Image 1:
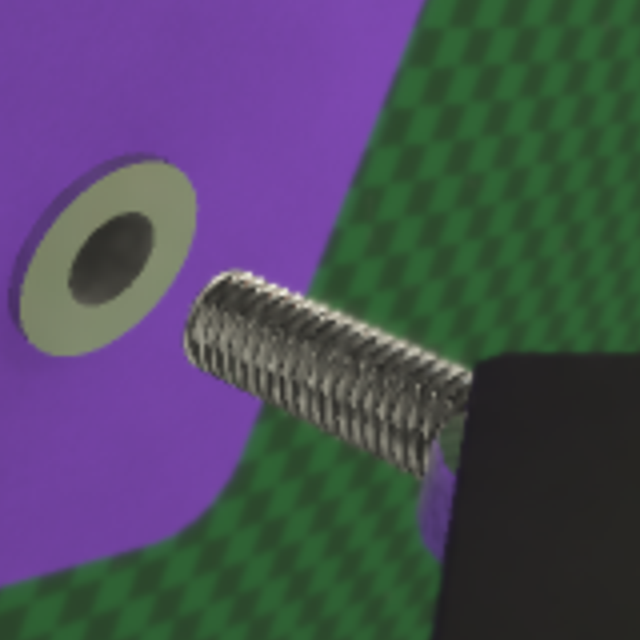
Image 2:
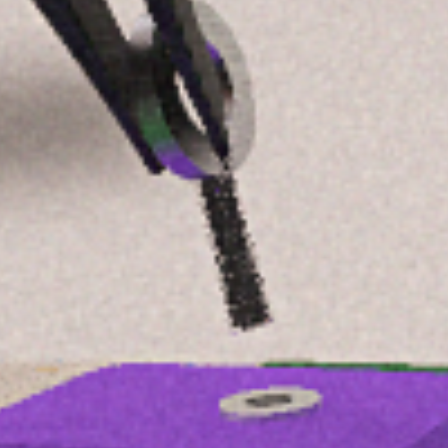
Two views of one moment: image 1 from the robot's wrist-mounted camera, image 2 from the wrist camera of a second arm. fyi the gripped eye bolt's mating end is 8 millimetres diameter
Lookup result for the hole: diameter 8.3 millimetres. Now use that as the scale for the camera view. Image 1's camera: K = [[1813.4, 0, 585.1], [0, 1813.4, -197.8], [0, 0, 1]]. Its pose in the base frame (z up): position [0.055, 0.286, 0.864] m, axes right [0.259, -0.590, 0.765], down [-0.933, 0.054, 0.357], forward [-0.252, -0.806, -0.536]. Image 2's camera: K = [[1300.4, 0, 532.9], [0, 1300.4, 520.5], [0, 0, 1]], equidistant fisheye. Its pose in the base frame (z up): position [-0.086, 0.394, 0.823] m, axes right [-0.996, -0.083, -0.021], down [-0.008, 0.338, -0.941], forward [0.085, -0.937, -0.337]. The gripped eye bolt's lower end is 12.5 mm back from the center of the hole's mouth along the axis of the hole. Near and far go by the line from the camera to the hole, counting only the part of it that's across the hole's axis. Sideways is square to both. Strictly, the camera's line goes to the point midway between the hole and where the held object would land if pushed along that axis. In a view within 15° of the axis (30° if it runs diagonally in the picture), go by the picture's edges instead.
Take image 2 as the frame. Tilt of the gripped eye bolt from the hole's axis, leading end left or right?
right

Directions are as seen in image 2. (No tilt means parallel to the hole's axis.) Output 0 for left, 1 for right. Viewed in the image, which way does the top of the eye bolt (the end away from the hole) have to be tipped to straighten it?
1

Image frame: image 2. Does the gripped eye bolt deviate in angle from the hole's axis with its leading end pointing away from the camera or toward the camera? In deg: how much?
toward, 4°
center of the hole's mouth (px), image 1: [112, 259]
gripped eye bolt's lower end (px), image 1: [218, 318]
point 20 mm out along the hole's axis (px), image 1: [282, 393]
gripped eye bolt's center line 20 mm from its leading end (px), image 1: [420, 413]
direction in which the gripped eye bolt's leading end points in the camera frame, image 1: [-0.81, -0.17, 0.56]
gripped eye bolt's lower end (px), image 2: [252, 326]
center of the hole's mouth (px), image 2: [269, 400]
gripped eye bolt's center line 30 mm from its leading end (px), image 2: [207, 148]
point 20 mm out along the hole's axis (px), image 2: [261, 280]
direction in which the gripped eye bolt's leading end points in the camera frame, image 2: [0.21, 0.93, 0.30]
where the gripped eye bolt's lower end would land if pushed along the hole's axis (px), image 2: [257, 400]
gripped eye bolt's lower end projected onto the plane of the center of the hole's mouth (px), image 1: [115, 238]
